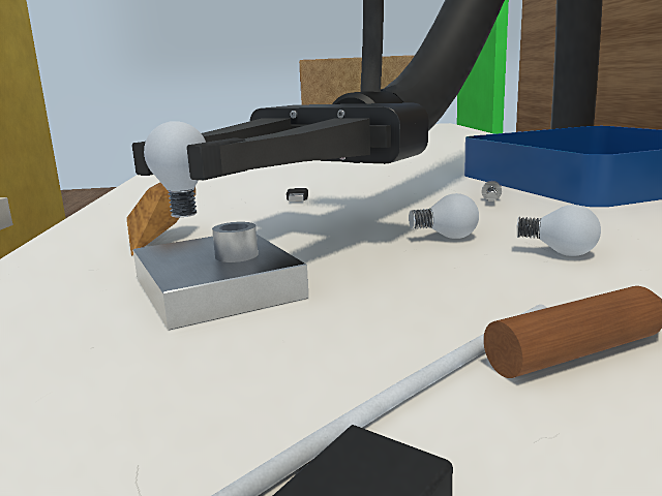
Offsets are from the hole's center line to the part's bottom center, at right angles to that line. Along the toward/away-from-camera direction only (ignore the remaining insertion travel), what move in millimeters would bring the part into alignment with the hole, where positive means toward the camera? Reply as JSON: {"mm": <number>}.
{"mm": -3}

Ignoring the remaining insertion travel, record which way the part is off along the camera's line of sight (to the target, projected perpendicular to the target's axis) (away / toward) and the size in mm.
Toward, 3 mm

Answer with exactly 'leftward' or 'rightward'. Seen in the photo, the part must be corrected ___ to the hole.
rightward
